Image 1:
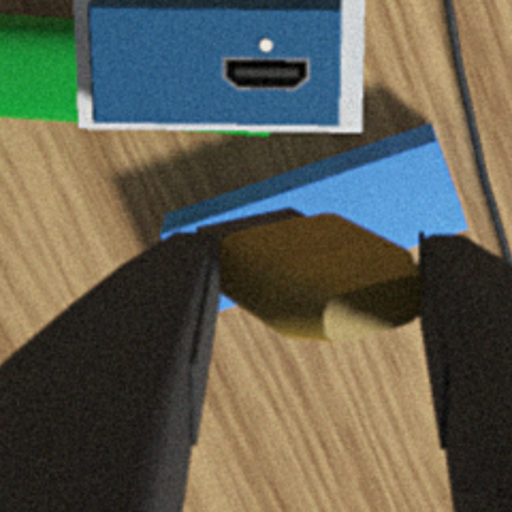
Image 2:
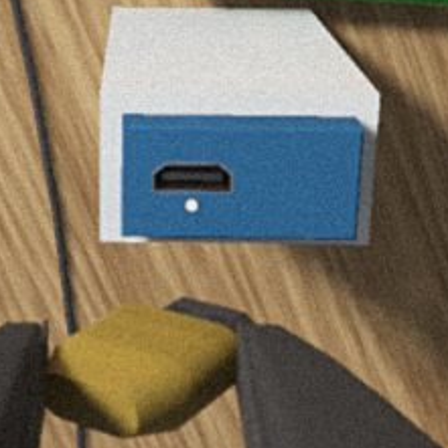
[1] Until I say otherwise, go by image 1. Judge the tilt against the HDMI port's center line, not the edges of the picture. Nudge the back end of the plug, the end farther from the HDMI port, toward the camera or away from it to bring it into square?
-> Away from it
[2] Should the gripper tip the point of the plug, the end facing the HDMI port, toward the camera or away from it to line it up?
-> Toward the camera
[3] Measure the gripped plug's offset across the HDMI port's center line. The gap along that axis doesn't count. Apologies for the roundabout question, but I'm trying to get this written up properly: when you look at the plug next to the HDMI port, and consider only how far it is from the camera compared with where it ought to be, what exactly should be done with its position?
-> Move it closer to the camera
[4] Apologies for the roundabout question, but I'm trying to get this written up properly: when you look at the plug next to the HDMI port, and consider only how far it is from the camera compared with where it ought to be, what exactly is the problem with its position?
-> It's too far from the camera
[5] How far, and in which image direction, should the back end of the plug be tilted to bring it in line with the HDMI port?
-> 32° to the left
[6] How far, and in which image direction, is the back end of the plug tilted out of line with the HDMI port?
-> 32° to the right
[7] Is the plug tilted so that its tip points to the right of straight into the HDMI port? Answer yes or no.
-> no
